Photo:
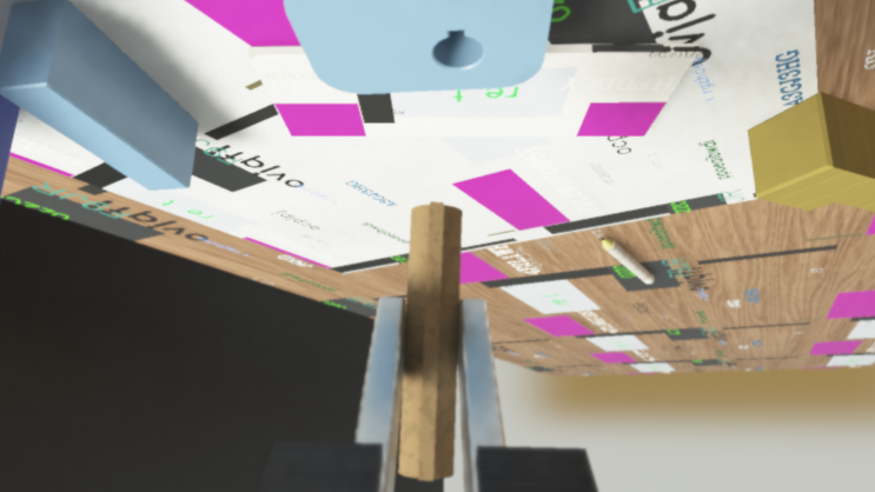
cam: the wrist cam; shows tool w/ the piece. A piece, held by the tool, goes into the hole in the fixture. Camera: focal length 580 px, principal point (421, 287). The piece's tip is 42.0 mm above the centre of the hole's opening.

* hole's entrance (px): (458, 53)
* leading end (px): (436, 211)
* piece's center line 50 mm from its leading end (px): (427, 431)
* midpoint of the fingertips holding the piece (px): (431, 323)
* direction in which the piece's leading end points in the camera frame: [0.04, -0.99, 0.13]
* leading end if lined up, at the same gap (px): (457, 211)
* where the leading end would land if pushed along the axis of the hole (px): (439, 54)

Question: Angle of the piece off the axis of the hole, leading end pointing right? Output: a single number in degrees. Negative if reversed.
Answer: +1.4

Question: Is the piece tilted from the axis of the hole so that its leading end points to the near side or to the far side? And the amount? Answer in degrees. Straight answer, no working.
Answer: near side, 7.0 deg

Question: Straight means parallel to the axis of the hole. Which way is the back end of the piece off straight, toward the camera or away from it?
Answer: Away from the camera, by 7.0°.

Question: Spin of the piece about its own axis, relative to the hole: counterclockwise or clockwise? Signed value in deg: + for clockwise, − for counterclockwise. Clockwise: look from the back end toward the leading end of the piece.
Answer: +5.4

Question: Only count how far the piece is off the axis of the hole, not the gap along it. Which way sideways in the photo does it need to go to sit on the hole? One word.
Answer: right

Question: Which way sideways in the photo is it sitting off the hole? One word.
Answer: left
